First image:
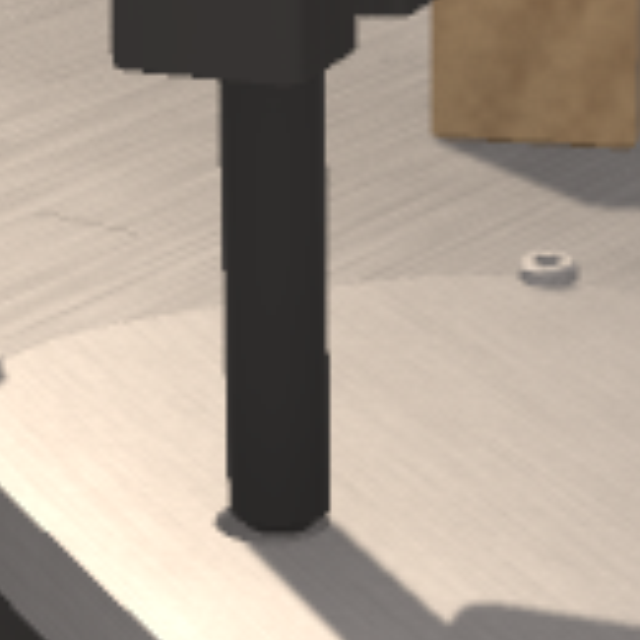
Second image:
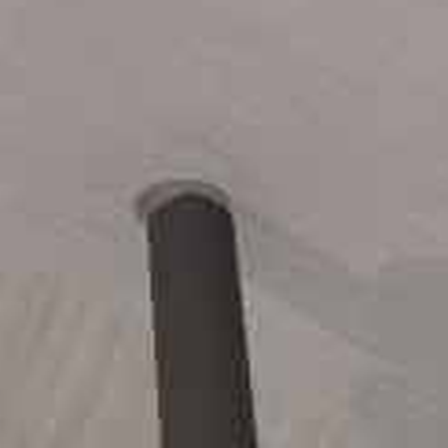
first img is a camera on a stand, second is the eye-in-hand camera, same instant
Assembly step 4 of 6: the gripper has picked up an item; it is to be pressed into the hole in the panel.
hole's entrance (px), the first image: [272, 520]
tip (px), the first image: [279, 521]
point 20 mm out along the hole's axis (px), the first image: [266, 221]
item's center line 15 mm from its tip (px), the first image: [275, 297]
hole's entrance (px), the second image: [181, 208]
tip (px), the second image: [189, 211]
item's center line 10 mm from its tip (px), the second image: [200, 339]
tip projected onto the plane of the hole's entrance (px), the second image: [189, 209]
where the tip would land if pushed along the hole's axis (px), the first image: [279, 523]
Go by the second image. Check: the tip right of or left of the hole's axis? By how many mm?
0.6 mm right
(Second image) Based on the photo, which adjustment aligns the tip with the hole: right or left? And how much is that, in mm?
0.6 mm left
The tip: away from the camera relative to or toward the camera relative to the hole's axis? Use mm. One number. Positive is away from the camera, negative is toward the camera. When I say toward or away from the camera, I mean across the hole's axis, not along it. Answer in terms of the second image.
0.3
